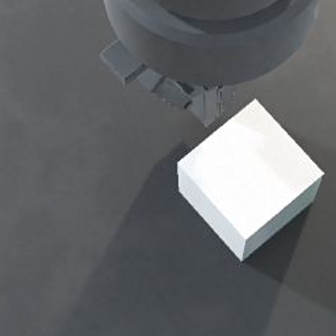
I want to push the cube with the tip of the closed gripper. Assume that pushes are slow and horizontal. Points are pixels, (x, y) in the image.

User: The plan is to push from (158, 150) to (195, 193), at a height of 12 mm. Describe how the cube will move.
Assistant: It slides, and turns counterclockwise by about 15° (seen from above).
